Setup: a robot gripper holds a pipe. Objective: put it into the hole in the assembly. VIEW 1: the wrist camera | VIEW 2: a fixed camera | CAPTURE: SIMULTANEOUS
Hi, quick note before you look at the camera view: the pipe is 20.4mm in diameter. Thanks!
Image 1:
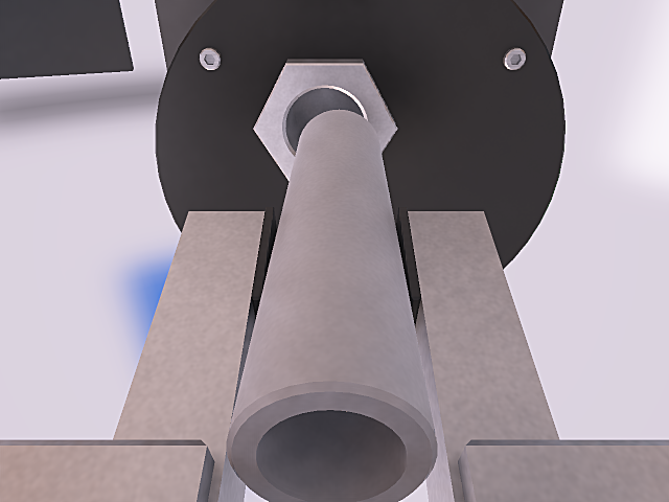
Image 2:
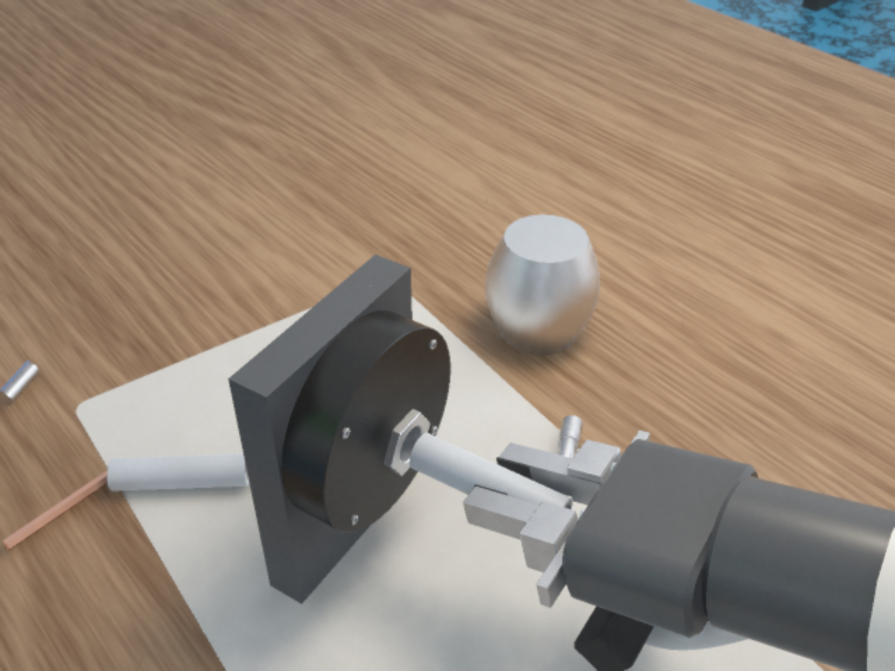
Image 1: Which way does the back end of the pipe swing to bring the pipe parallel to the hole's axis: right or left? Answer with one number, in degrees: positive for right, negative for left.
1

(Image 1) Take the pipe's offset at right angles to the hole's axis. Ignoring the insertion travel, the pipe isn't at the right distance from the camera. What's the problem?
It's too far from the camera.

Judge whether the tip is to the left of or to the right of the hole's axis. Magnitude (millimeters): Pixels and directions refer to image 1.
Right, 3.6 mm
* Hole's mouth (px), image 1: (325, 129)
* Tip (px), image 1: (338, 150)
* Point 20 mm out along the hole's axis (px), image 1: (323, 158)
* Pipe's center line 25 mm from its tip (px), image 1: (337, 193)
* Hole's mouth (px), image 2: (411, 444)
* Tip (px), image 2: (419, 450)
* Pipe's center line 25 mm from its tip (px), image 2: (460, 469)
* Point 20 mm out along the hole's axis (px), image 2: (443, 459)
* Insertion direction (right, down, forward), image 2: [-0.84, -0.35, 0.41]
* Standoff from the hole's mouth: 7.8 mm
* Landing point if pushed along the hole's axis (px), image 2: (407, 445)
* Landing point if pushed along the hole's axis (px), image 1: (338, 139)
